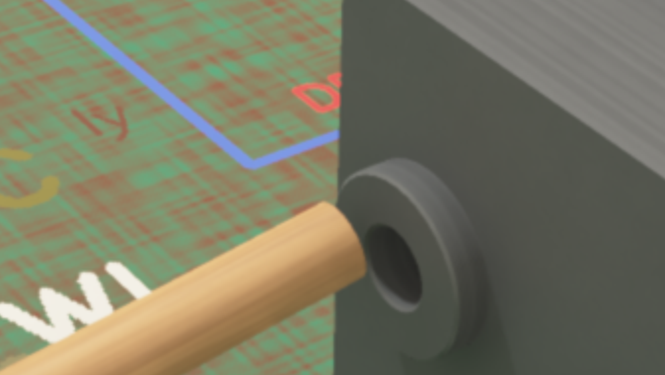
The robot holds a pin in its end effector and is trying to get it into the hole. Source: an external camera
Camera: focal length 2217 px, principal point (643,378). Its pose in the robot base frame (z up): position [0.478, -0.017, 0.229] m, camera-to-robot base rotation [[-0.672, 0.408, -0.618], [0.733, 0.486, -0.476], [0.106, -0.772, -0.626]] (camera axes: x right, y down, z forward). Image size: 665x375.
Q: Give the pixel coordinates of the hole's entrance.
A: (392,268)

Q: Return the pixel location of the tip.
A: (341,240)

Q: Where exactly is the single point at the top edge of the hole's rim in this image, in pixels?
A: (375,227)

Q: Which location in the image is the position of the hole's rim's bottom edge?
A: (409,308)

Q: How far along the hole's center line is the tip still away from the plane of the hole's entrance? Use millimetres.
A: 4 mm

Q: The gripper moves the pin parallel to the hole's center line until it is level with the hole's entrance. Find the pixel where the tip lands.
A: (369,228)

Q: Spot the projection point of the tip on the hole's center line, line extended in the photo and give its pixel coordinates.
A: (364,280)

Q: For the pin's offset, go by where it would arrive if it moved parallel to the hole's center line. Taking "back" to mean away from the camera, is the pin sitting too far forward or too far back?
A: too far back

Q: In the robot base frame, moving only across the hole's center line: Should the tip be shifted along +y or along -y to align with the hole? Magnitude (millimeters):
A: 4 mm +y

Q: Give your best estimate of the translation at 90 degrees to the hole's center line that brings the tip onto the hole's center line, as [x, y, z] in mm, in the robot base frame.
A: [0.4, 4.3, -2.9]

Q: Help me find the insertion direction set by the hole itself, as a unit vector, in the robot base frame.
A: [-1.00, 0.08, 0.00]

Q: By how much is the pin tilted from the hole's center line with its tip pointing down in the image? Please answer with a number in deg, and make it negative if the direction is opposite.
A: -5

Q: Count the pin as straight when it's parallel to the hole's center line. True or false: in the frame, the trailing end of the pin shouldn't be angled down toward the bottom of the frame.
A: True

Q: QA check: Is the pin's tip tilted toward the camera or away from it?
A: The tip is tilted 8° toward the camera.

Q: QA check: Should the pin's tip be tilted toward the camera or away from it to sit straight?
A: The tip should be tilted 8° away from the camera.

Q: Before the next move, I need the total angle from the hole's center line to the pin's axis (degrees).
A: 10
